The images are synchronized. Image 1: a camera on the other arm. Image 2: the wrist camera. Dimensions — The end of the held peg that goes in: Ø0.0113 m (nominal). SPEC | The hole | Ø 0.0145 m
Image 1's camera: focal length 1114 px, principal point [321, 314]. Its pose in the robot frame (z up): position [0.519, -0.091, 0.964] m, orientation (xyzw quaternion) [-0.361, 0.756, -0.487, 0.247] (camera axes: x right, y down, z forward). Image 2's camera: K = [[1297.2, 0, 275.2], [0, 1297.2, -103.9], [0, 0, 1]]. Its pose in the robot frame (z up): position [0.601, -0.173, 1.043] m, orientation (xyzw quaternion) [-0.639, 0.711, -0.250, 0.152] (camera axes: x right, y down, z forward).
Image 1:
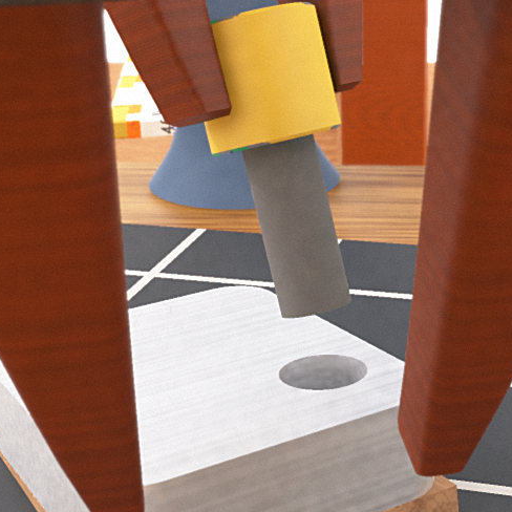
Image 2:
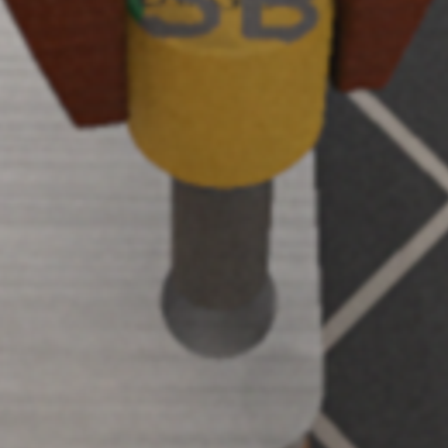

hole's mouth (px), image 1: [323, 371]
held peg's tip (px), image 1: [316, 308]
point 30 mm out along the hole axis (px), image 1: [311, 190]
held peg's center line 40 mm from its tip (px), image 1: [256, 54]
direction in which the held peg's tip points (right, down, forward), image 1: [0.23, 0.96, 0.16]
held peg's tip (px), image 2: [220, 268]
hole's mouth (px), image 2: [219, 299]
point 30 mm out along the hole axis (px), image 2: [238, 195]
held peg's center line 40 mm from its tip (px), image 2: [226, 17]
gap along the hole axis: 11 mm
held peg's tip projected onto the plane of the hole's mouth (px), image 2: [213, 303]
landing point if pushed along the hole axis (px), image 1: [320, 373]
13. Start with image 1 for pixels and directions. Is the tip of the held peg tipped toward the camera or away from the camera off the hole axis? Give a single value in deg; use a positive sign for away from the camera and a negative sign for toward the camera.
-11
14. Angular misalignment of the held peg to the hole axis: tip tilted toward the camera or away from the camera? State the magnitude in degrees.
toward, 11 degrees
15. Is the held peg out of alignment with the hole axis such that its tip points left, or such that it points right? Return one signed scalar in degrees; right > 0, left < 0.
+10
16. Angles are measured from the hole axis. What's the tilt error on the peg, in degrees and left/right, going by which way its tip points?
10° right
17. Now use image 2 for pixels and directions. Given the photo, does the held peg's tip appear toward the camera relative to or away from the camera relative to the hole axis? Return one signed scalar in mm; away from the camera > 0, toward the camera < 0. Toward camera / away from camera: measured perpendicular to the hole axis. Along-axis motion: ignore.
-1
